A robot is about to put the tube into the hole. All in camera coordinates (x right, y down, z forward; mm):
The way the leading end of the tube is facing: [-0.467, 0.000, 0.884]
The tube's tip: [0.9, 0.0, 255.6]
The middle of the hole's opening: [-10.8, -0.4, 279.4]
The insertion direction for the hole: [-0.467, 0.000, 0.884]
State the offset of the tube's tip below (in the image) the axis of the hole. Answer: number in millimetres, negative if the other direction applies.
0.4
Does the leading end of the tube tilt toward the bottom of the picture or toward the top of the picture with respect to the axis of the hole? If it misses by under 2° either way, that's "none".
none
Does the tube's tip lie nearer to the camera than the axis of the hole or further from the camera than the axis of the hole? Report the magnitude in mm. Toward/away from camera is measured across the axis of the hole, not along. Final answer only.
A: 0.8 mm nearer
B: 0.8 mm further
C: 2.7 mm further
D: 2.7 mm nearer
A
